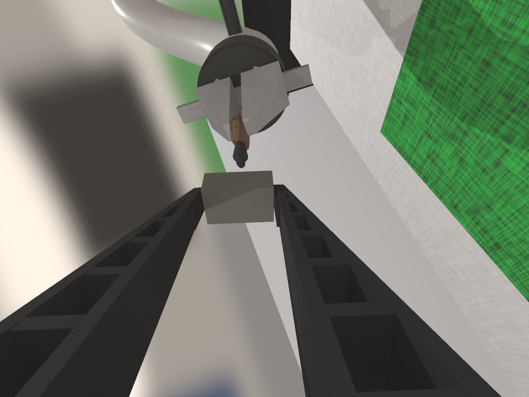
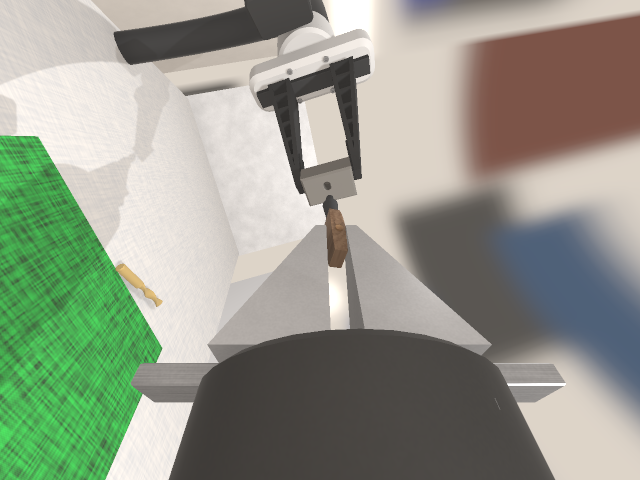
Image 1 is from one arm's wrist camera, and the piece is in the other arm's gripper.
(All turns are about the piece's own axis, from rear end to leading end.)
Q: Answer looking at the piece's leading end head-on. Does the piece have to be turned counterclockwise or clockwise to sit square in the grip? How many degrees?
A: clockwise, 13°

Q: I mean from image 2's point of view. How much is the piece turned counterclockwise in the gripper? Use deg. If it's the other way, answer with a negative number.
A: -13

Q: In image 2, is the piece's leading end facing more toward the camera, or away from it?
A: away
